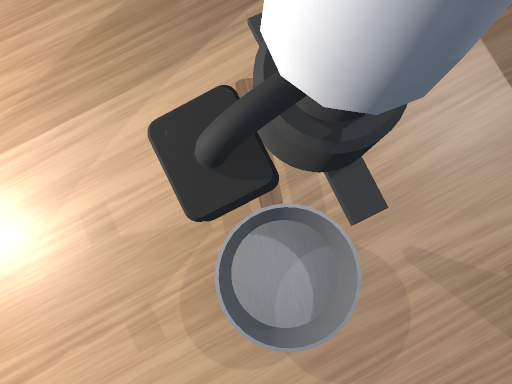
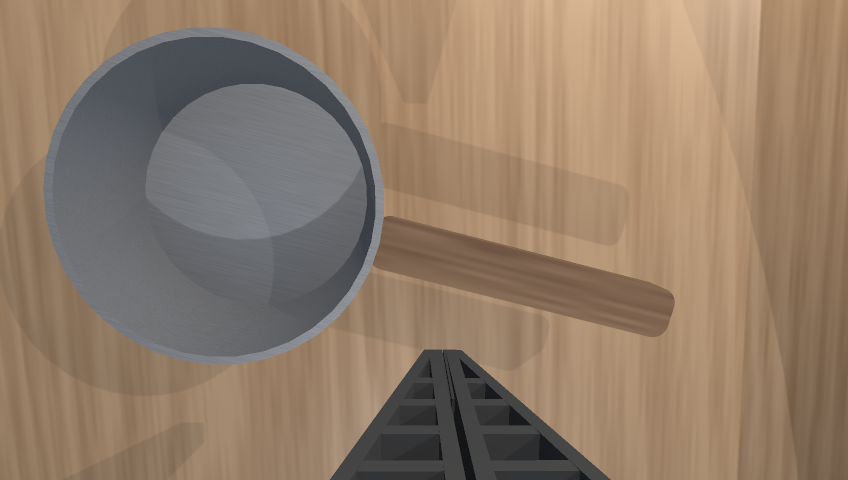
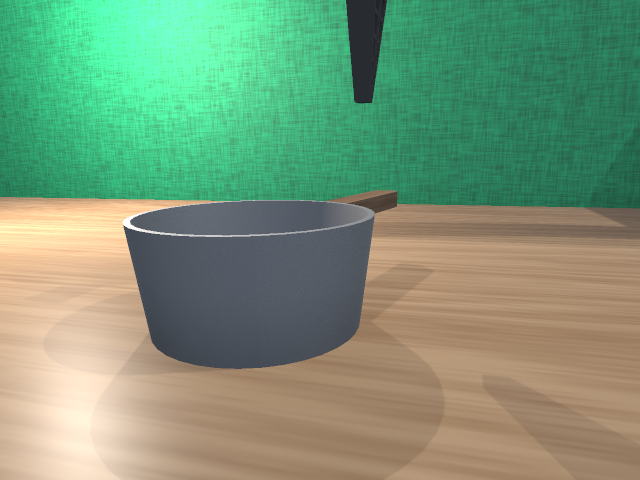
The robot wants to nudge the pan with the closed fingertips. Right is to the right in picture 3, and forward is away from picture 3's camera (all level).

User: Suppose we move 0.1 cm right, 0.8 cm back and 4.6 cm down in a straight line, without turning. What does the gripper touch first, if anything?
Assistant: Nothing
